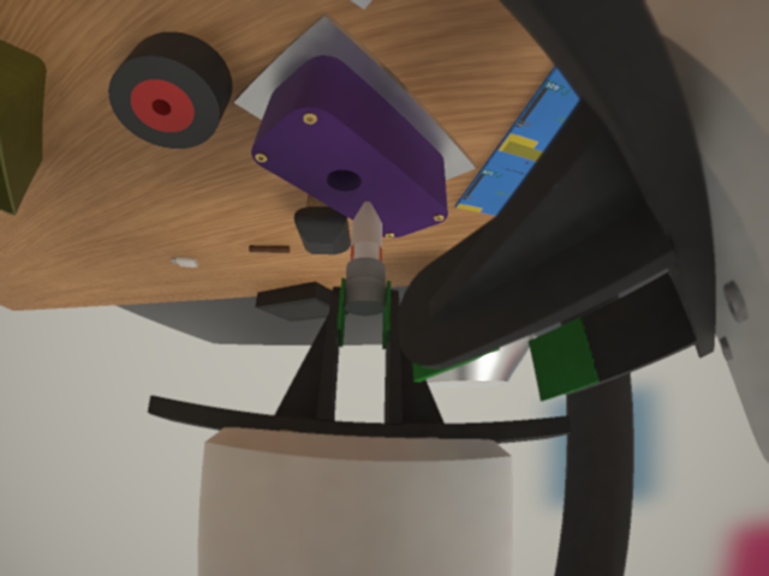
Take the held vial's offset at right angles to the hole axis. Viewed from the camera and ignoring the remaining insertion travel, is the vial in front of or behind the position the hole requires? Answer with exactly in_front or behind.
behind
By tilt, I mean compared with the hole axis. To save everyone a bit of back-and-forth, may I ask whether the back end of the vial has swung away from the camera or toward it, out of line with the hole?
Toward
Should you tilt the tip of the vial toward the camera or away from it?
toward
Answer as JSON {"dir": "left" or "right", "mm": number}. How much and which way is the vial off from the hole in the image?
{"dir": "right", "mm": 10}
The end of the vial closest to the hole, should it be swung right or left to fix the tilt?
It should be swung right.
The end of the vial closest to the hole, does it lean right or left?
It leans left.
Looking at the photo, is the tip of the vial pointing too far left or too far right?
It's pointing too far left.
